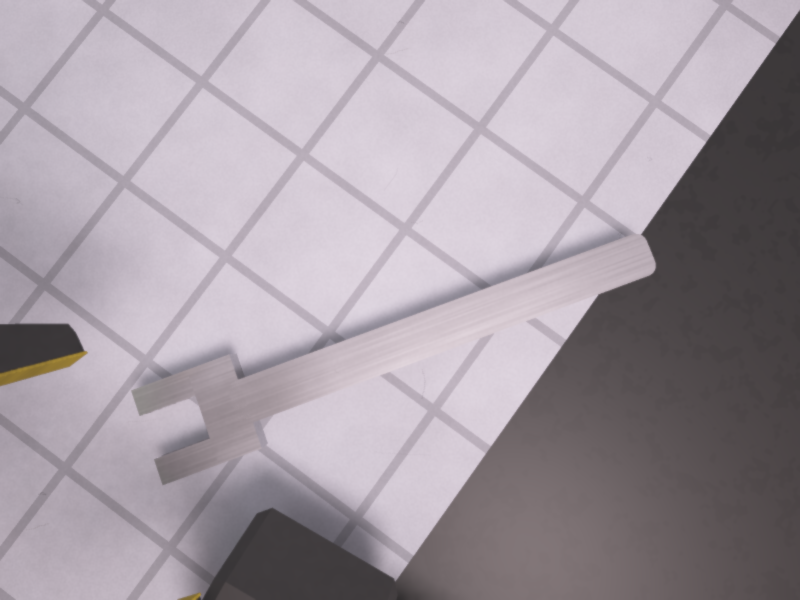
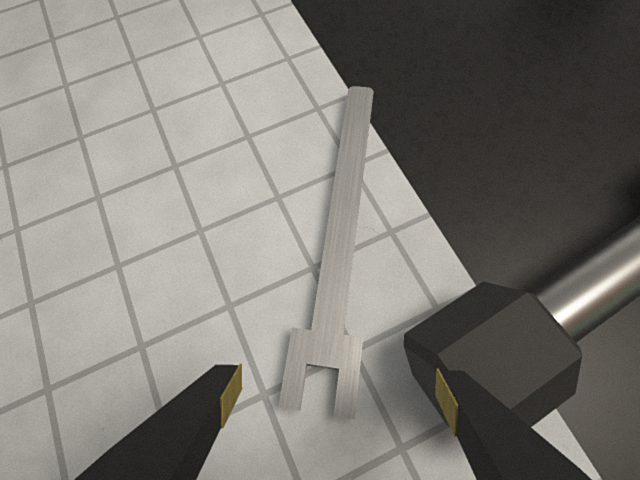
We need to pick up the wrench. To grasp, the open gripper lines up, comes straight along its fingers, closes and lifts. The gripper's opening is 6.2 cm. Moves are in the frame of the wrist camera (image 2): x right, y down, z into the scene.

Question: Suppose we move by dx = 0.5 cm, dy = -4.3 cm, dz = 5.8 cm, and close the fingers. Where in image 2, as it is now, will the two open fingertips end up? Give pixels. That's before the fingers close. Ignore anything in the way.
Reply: (277, 242) and (412, 243)

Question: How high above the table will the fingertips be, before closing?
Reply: 0.8 cm

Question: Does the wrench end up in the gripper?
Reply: Yes
